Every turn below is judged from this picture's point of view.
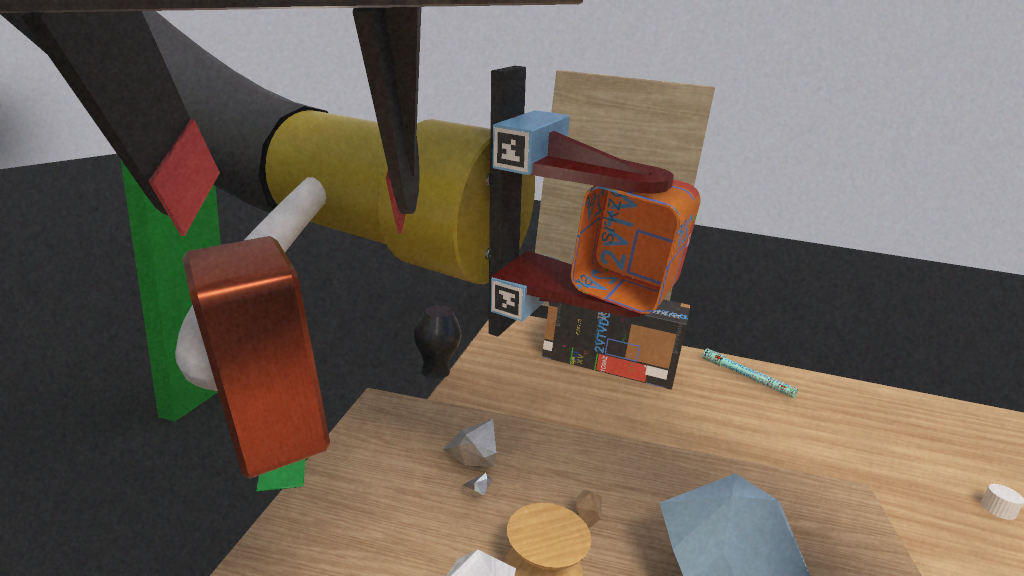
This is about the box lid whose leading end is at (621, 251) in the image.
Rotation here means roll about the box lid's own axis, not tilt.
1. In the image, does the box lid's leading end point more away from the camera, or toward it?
Toward

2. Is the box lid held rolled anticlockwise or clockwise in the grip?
Clockwise
